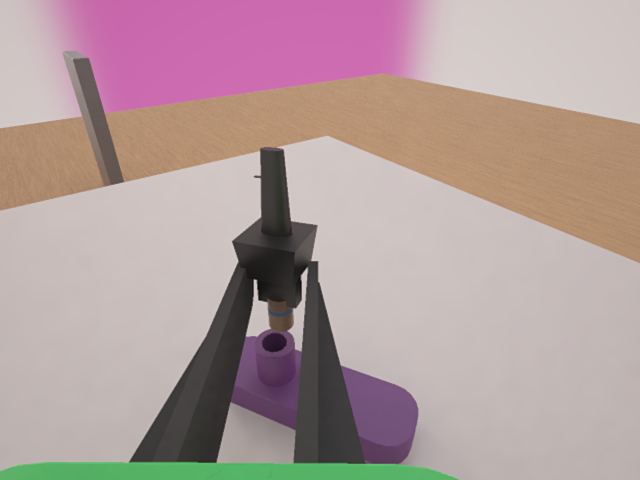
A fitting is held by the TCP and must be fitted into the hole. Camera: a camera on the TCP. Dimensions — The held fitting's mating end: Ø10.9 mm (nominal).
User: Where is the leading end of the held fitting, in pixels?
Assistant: (281, 324)

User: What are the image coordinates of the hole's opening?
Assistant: (274, 342)

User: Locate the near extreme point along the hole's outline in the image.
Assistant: (275, 351)

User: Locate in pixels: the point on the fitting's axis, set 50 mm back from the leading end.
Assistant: (275, 218)

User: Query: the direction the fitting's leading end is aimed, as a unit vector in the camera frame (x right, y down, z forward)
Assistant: [0.00, 0.89, 0.45]

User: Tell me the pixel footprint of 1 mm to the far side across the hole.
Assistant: 1.7

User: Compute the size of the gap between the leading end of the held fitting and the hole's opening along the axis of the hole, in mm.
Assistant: 11.0 mm

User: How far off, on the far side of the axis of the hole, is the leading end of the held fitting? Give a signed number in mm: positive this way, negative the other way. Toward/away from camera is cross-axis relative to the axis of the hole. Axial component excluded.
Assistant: -0.7

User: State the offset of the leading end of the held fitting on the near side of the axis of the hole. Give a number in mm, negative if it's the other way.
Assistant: +0.7

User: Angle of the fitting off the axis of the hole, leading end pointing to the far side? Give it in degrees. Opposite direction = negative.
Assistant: -5

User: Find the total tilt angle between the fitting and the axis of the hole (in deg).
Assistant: 5°
